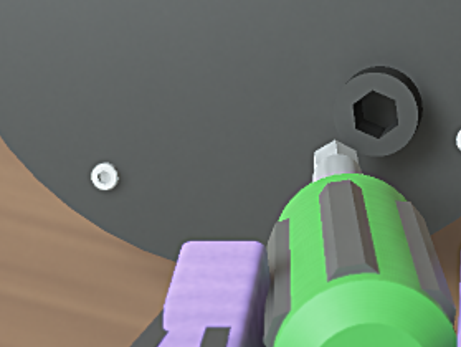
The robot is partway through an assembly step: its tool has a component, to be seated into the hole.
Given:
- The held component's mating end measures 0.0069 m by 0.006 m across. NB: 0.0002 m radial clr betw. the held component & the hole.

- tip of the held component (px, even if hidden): x=335, y=162
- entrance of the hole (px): x=375, y=114
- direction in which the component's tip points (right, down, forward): [-0.15, -0.21, 0.97]
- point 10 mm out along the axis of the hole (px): x=365, y=127

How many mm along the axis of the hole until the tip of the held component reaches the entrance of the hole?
Can't tell exactly when looking along the axis: probably 0 to 22 mm. A side view would help.
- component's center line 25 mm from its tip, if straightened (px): x=303, y=203
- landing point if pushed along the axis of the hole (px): x=337, y=159

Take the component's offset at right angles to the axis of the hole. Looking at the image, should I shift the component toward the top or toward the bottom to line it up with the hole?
Shift it toward the top of the image.

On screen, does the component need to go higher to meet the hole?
Yes

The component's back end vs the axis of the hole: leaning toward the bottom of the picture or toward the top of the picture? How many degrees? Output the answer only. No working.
0.7° down

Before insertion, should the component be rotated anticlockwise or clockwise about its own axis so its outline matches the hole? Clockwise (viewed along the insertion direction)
anticlockwise
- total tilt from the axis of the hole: 11.4°
